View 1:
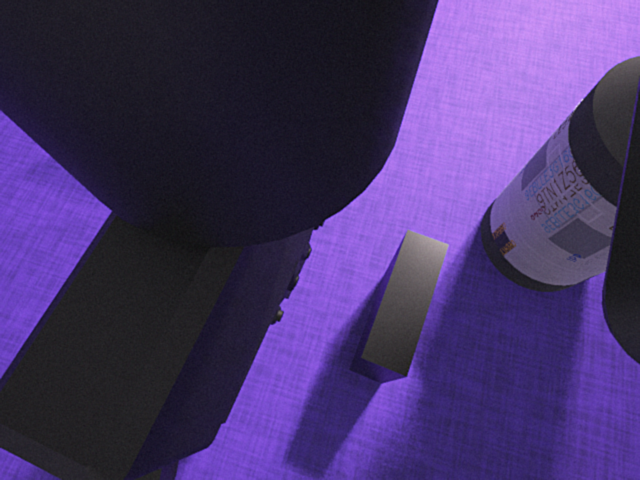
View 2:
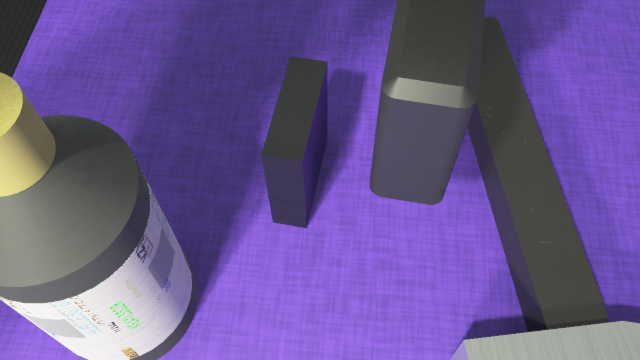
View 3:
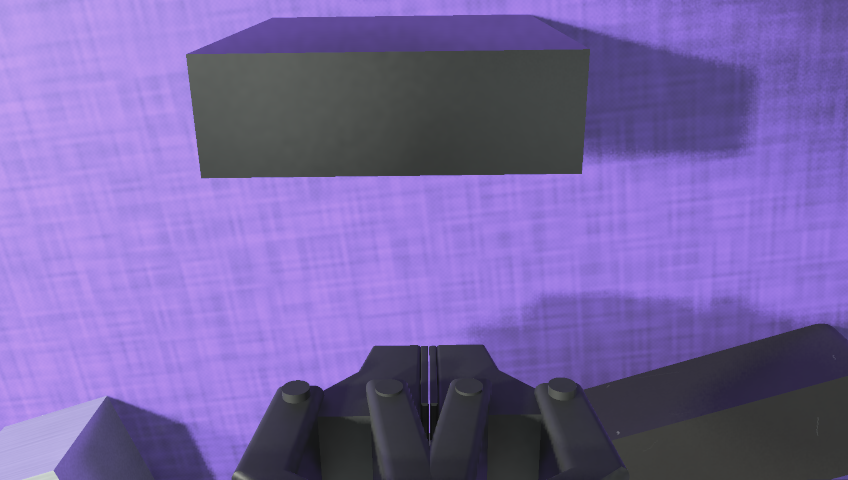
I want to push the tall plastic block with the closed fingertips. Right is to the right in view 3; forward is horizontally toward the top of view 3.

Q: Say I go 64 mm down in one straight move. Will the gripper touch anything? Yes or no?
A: Yes
